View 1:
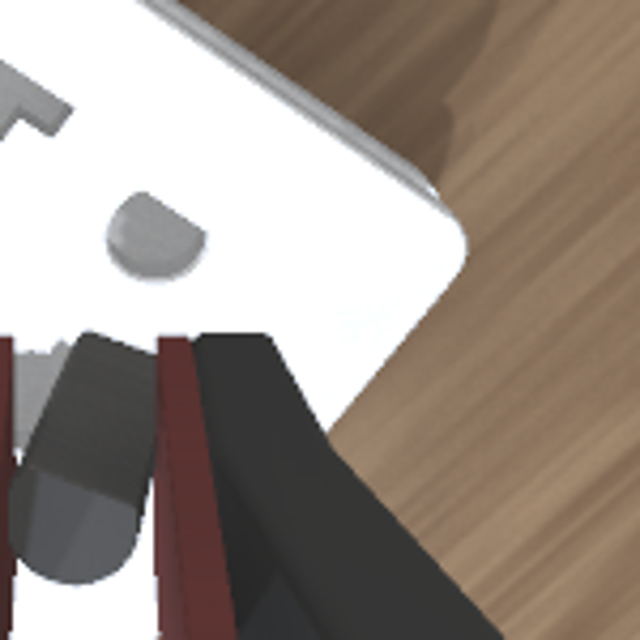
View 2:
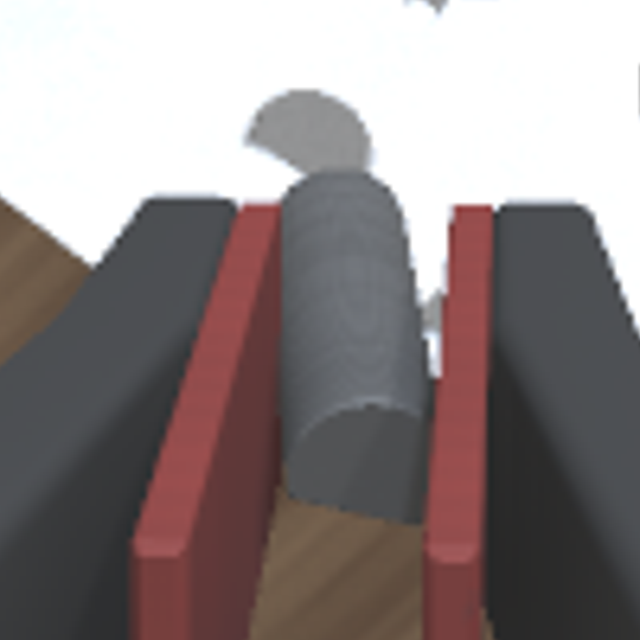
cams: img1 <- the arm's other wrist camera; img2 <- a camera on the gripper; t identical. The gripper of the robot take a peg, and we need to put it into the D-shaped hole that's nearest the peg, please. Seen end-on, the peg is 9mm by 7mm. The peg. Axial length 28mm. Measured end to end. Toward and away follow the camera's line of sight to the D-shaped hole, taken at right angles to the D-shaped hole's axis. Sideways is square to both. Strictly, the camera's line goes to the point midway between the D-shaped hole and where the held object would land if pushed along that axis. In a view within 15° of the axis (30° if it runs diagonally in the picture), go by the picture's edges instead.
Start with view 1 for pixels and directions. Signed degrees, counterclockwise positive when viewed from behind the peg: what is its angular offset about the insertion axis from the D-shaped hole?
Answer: +18

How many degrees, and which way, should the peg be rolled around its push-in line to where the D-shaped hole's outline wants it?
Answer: 18° clockwise.

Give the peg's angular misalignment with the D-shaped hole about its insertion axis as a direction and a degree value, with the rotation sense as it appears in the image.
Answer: anticlockwise 18 deg

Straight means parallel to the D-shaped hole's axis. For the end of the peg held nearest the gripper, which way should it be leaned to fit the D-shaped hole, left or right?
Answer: right

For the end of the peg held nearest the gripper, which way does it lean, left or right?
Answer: left

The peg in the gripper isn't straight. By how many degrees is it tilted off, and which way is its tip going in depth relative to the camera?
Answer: 12°, tip away from the camera

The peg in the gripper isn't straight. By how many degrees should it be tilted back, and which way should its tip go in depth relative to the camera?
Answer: 12°, tip toward the camera

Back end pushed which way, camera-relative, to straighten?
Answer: Away from the camera.

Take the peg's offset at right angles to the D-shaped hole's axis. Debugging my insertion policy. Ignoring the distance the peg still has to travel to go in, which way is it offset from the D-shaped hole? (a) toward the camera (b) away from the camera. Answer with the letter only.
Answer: b

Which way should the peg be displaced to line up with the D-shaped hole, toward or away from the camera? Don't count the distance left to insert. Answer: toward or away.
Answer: toward

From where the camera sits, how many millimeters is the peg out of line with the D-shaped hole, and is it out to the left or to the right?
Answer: 6.1 mm, to the left
